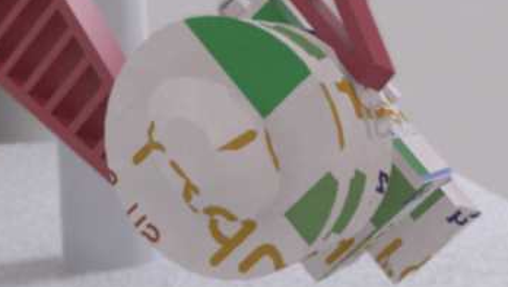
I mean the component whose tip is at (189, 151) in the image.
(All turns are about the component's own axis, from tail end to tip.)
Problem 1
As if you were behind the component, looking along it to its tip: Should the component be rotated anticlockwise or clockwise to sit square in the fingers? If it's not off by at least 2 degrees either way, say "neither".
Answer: Clockwise
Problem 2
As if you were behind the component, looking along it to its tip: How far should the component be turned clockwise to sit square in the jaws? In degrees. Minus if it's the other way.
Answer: 4.9
